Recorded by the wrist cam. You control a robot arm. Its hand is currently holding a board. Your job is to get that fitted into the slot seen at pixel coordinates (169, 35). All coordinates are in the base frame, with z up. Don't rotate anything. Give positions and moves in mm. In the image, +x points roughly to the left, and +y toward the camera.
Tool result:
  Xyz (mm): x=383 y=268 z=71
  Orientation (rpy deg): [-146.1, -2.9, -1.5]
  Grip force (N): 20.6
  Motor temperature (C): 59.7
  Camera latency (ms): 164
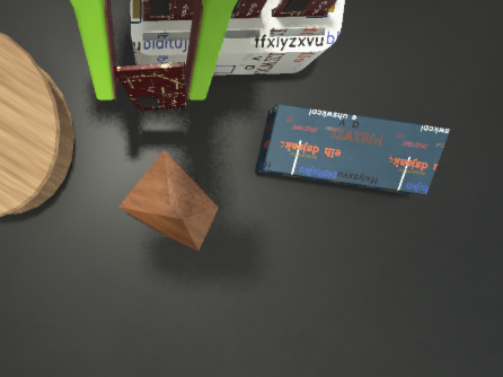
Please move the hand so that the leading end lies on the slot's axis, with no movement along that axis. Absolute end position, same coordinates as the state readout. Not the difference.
x=378 y=231 z=71
